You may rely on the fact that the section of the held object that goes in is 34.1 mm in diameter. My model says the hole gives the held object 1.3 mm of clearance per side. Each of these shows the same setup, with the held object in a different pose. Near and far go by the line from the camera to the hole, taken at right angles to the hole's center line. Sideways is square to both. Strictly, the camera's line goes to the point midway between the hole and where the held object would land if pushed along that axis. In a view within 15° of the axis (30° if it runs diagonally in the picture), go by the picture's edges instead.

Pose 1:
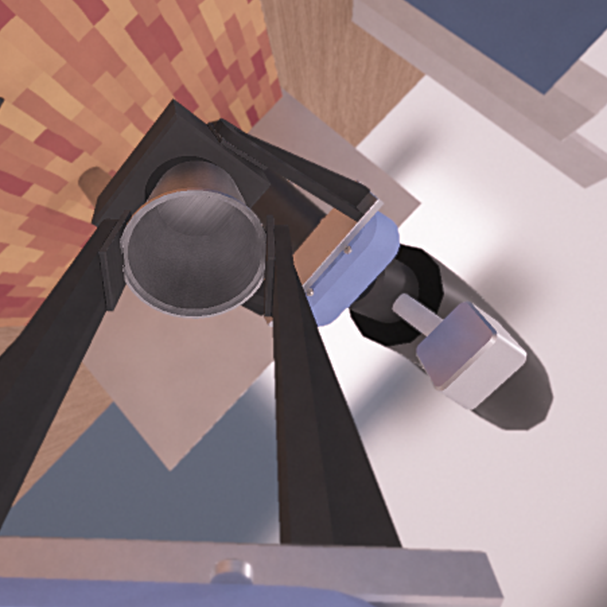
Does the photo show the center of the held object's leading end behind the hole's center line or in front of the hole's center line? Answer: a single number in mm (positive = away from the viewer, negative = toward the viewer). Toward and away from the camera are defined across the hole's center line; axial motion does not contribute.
-2.3

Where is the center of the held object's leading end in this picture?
(197, 200)

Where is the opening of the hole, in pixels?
(188, 196)

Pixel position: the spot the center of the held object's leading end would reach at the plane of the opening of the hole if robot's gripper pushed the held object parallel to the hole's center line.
(195, 190)

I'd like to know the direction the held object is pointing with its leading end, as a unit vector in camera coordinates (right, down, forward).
[-0.10, -0.44, 0.89]

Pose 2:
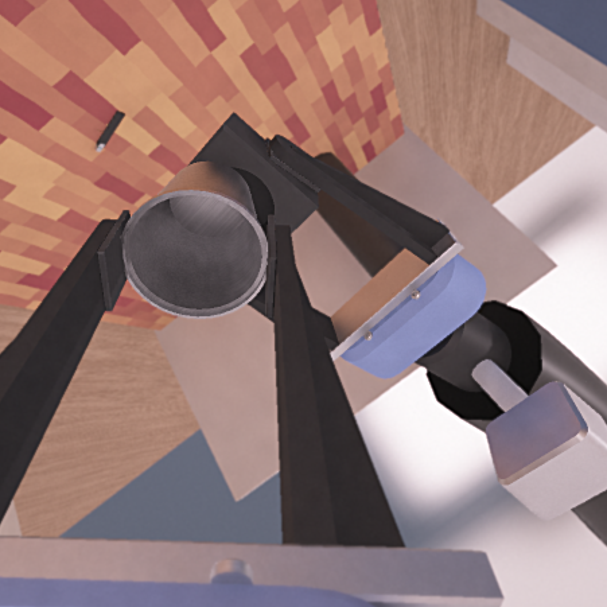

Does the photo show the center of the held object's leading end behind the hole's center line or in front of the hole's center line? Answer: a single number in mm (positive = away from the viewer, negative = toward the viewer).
-1.4

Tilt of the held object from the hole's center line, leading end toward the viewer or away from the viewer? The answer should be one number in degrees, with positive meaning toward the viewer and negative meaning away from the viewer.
2

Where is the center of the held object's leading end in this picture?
(209, 201)

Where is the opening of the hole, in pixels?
(230, 209)

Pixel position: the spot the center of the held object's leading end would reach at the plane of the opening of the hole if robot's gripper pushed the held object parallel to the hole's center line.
(211, 196)

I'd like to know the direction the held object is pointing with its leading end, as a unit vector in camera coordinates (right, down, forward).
[0.01, -0.44, 0.90]

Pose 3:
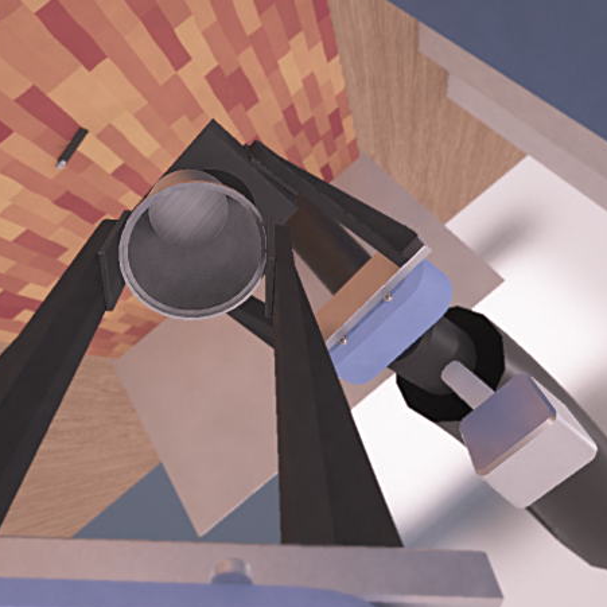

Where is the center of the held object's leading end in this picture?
(189, 210)

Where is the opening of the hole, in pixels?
(212, 212)

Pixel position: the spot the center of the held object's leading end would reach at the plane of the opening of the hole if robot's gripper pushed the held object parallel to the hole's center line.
(190, 205)

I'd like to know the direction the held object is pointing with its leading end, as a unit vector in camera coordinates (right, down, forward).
[-0.19, -0.33, 0.93]

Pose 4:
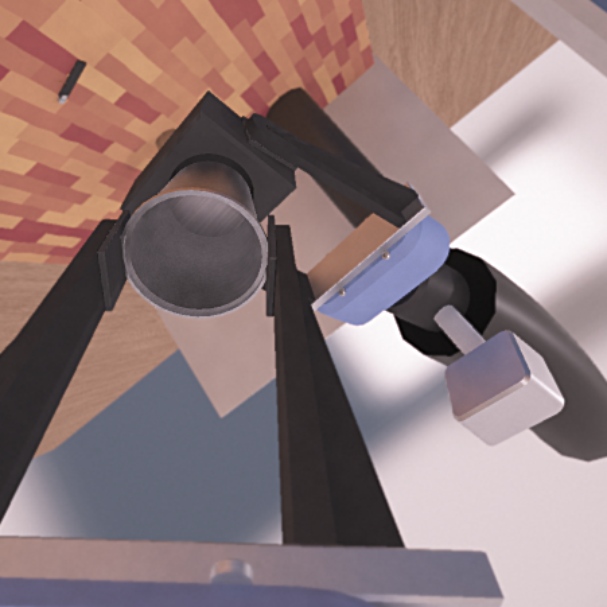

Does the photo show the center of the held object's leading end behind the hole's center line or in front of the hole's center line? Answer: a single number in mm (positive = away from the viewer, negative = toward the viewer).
-2.3

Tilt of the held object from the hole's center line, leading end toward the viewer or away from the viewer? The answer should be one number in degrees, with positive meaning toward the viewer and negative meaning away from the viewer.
-6

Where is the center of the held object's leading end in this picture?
(209, 201)

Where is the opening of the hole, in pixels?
(211, 193)

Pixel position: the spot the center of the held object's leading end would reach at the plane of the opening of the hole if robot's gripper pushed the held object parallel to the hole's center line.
(212, 188)

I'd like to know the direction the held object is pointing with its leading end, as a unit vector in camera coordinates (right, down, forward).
[0.01, -0.44, 0.90]

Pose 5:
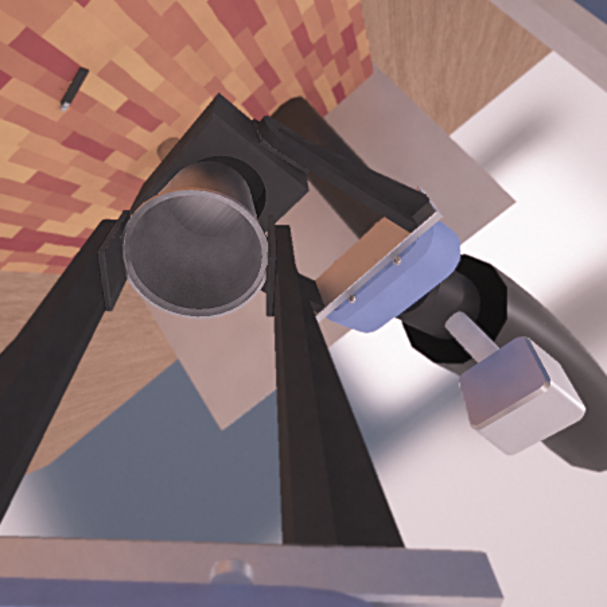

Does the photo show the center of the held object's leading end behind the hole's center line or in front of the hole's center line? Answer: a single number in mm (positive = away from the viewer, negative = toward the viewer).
-0.4

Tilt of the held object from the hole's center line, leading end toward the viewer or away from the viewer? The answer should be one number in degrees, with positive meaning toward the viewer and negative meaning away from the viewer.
-4

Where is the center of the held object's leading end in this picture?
(209, 201)

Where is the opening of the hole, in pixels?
(222, 196)

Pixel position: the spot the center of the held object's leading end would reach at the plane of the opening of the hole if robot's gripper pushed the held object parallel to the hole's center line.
(211, 193)

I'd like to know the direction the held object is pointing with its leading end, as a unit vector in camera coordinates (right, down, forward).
[0.01, -0.44, 0.90]

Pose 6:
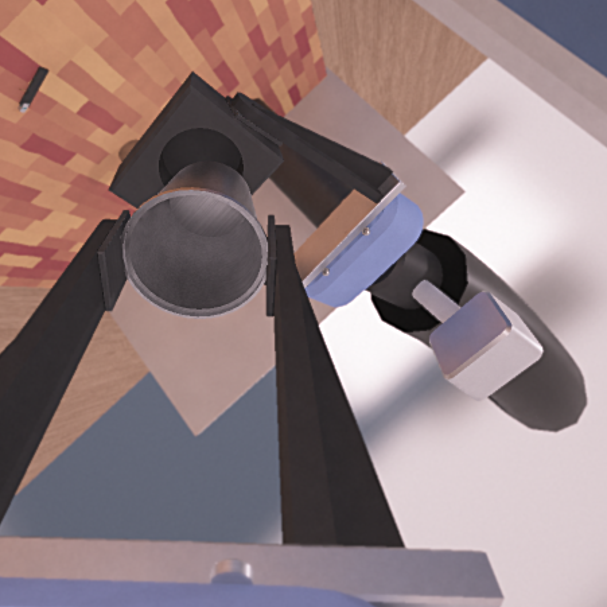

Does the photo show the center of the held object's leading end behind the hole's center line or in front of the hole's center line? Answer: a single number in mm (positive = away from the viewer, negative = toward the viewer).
6.0

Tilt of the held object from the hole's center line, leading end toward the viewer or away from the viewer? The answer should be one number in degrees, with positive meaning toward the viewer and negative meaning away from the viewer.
-2

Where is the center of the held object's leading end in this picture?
(209, 201)

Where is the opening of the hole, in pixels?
(201, 168)

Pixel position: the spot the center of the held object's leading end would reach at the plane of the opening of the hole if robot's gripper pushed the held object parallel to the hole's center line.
(209, 181)

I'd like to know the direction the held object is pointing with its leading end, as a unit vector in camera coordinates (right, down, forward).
[0.01, -0.44, 0.90]
